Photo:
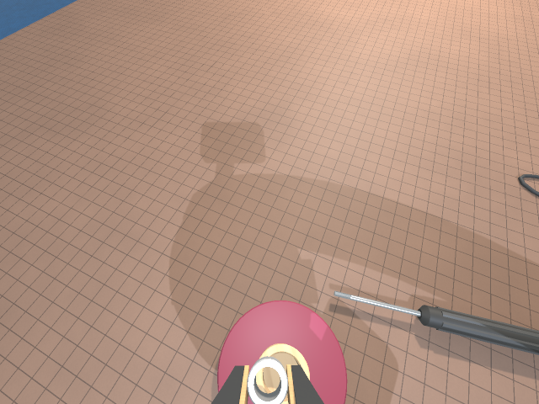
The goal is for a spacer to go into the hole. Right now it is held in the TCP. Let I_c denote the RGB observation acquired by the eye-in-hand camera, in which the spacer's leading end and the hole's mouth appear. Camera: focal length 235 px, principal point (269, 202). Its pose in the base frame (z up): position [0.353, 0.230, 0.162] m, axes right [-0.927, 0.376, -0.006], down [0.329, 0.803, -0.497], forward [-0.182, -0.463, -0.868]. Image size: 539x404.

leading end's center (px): (268, 377)
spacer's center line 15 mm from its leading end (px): (267, 383)
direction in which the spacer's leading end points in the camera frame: [0.01, 0.50, 0.87]
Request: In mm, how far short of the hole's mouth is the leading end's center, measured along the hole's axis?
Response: Can't tell exactly from nearly end-on: probably 0 to 11 mm. A side view would help.
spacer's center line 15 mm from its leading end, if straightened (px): (267, 383)
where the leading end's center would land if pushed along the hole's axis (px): (268, 375)
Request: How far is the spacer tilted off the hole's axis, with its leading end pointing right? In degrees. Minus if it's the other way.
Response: 0
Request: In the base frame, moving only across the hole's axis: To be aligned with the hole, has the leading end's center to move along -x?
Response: yes
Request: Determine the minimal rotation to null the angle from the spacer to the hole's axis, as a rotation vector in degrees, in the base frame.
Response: [0, 0, 0]
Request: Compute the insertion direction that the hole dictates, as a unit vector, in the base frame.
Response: [0.00, 0.00, -1.00]
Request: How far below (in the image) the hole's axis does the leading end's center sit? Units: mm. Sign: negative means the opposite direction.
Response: -1
